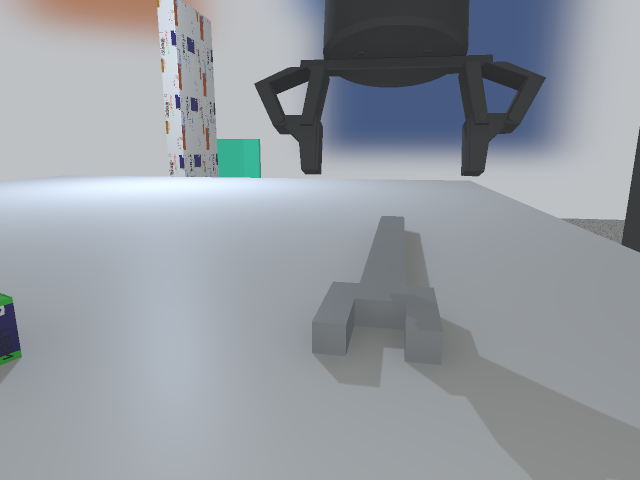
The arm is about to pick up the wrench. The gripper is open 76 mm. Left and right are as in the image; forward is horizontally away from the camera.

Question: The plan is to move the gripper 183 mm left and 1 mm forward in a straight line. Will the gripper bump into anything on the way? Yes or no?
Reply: No
